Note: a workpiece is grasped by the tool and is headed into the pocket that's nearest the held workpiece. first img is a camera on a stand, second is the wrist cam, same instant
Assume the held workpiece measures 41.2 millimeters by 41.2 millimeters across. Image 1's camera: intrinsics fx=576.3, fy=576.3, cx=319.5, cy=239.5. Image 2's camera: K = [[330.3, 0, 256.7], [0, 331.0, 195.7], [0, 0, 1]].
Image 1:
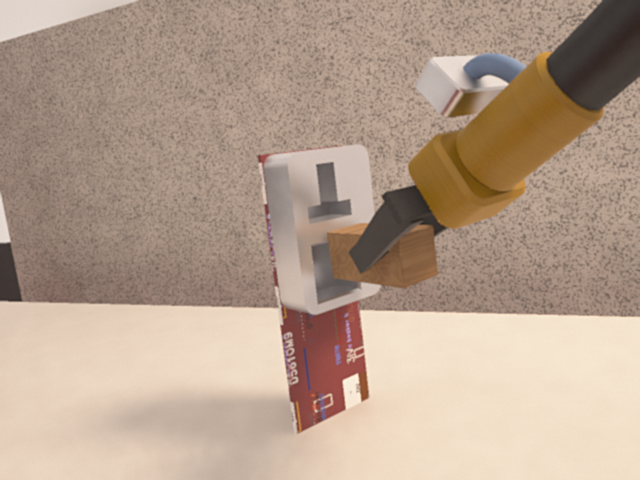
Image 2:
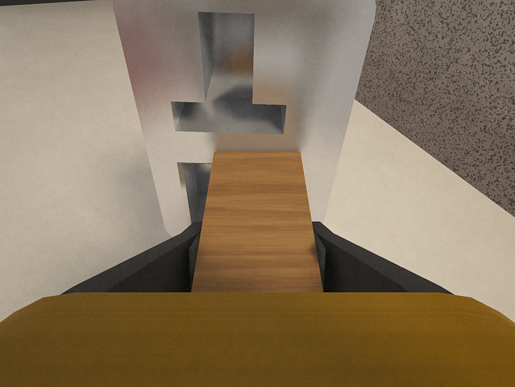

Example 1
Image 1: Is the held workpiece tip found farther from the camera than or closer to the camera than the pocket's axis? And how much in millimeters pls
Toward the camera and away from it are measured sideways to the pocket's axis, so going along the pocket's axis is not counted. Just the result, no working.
9.0 mm farther

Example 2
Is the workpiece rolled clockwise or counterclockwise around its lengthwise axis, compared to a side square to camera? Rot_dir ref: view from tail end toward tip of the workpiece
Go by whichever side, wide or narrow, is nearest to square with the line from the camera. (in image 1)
counterclockwise

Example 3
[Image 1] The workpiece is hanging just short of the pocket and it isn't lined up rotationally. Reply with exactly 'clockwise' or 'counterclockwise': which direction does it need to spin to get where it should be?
clockwise

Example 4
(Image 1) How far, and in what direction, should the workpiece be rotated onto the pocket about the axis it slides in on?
2 degrees clockwise

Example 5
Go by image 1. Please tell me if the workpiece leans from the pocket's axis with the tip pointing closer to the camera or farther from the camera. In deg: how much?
0°

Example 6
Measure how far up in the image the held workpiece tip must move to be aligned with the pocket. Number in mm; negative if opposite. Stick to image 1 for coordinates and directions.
-17.4
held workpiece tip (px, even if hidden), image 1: (346, 249)
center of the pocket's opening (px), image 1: (337, 268)
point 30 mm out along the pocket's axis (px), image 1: (360, 271)
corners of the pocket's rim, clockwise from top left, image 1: (312, 246), (354, 236), (359, 288), (319, 301)
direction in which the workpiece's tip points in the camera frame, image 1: [-0.63, -0.05, 0.77]
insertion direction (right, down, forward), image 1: [-0.63, -0.05, 0.77]
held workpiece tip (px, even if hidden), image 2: (257, 183)
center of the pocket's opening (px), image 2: (231, 202)
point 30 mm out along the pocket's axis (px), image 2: (228, 245)
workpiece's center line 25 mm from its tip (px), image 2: (257, 218)
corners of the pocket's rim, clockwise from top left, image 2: (181, 165), (279, 168), (273, 232), (191, 230)
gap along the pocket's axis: 0.2 mm
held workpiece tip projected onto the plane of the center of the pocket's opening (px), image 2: (257, 183)
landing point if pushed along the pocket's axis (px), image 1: (346, 249)

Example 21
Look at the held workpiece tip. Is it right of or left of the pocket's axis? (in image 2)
right

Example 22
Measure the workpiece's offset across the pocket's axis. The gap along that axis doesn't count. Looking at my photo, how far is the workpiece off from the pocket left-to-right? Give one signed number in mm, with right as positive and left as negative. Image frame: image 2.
+13.3 mm
